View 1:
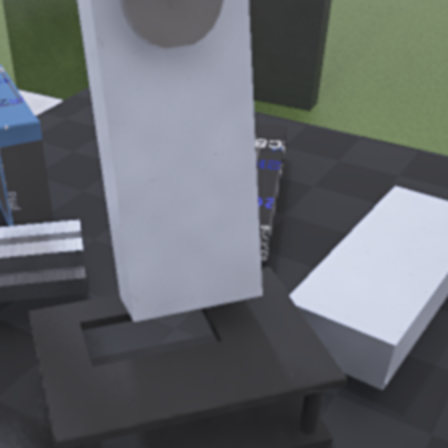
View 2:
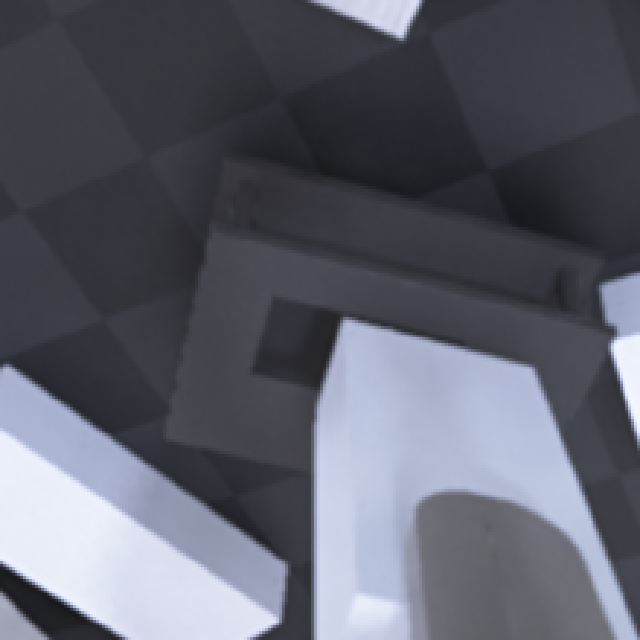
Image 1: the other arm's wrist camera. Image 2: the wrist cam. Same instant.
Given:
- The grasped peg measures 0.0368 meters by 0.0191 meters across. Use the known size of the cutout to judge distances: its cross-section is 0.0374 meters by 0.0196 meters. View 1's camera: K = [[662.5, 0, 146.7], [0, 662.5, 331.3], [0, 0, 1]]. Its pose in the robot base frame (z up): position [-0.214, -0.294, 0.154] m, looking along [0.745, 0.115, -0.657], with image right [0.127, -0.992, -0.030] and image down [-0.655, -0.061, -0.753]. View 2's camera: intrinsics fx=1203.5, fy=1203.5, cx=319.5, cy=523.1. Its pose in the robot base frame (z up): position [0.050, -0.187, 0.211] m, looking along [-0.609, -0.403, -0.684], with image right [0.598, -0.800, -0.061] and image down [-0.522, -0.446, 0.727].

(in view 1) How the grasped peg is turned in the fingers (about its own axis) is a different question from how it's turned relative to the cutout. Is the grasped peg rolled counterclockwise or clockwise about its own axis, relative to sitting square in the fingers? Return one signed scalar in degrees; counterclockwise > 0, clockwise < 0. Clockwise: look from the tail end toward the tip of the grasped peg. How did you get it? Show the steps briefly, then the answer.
Across its tip, its midline runs from [127, 309] to [249, 284]
Square in the fingers, that would run from [127, 309] to [249, 284]
So it's rolled about 0°
Answer: 0

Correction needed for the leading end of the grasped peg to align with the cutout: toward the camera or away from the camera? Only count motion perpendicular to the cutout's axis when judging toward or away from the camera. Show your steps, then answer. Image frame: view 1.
View 1: tip at [189, 296], cutout at [149, 331]
View 2: tip at [423, 388], cutout at [355, 358]
Let g be the gap along the axis, d the offset away from view 1's camera, and s the offset to the right in view 1
s ≈ 11.6 mm
In view 1 it looks 9.6 mm out along the axis: 0.75 g + 0.66 d - 0.03 s = 9.6
In view 2 it looks 4.8 mm out along the axis: 0.63 g - 0.68 d + 0.38 s = 4.8
Solving: g = 7.6 mm, d = 6.5 mm
Answer: Toward

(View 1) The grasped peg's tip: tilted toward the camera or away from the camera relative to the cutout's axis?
Toward

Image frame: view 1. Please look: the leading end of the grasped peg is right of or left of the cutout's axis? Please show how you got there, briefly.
Tip at [189, 296], cutout at [149, 331]
Gap along the axis ≈ 7.6 mm
Pushed straight in, it lands at [189, 316]
Its miss has a component of 40.0 px right
Scale that way ≈ 3.43 px/mm
Offset = 40.0 / 3.43 = 11.7 mm
Answer: Right
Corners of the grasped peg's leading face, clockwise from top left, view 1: [120, 297], [238, 274], [262, 295], [134, 321]
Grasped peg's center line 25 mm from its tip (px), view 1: [181, 211]
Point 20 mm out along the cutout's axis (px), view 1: [147, 275]
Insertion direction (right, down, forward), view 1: [0.03, 0.75, 0.66]
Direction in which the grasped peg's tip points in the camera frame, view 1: [0.12, 0.90, 0.42]
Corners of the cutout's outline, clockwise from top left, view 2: [272, 295], [464, 343], [430, 417], [250, 373]
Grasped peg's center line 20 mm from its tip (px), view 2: [432, 435]
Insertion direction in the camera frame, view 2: [0.06, -0.73, 0.68]
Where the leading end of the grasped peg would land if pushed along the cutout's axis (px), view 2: [423, 363]

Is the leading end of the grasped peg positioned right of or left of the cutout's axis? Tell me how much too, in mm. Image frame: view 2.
Right, 13.3 mm
